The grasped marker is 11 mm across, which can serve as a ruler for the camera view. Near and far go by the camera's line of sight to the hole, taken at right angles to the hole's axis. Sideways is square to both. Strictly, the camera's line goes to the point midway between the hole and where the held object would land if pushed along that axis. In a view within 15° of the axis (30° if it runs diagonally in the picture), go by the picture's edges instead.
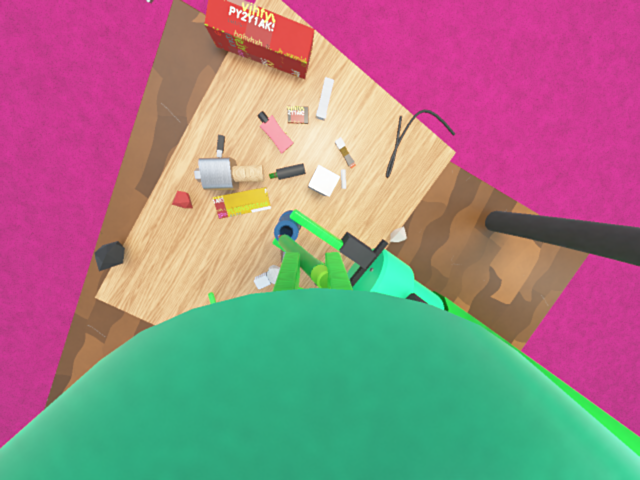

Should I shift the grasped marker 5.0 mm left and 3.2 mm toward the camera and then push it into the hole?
No. That move goes the wrong way. Tilt the grasped marker's back end 18 degrees left and 12 degrees away from the camera, pivoting on its leading end. Shift the grasped marker 5.0 mm right and 3.2 mm toward the camera. Then push it straight in.
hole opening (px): (286, 232)
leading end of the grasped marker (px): (279, 235)
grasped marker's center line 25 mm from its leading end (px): (285, 241)
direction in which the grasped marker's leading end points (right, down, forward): [-0.39, -0.24, 0.89]
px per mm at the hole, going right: 1.0
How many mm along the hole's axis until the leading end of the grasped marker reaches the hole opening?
Unclear at this size: about 0 to 12 mm. A closer look would help.
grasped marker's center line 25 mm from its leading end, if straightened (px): (274, 243)
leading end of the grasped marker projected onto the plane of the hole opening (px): (280, 233)
